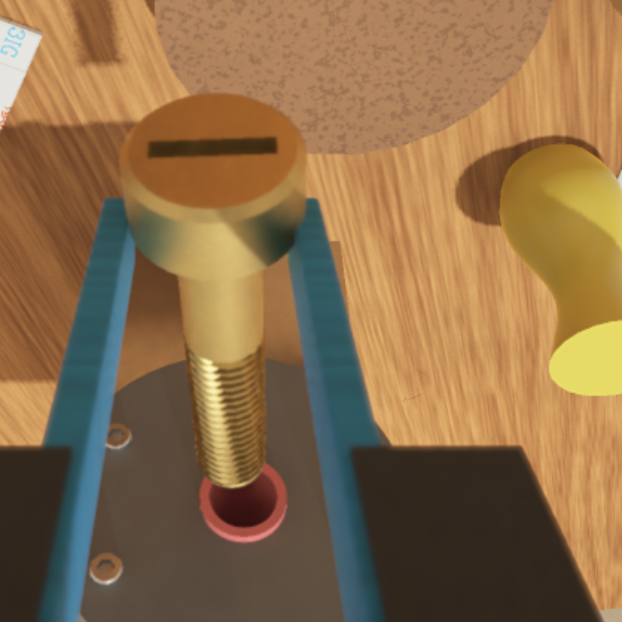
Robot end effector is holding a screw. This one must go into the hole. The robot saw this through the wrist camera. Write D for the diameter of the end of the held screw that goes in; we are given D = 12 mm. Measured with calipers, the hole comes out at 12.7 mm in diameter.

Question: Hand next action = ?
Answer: Tilt the screw's back end 2.6 deg right, pivoting on its leading end. Shift the screw 2.3 mm right and 2.4 mm farther from the camera. Then guide it straight in.
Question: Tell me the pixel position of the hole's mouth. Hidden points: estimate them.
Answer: (243, 495)
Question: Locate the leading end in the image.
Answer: (231, 458)
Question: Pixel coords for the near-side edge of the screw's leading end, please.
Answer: (230, 488)
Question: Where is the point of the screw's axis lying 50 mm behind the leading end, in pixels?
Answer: (220, 271)
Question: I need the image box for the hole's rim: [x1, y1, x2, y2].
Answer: [209, 465, 277, 527]
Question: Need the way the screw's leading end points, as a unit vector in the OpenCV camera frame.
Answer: [0.05, 0.70, 0.71]
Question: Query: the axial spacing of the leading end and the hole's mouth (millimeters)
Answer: 17.1 mm
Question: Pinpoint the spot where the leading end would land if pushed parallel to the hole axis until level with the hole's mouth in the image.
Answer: (230, 507)
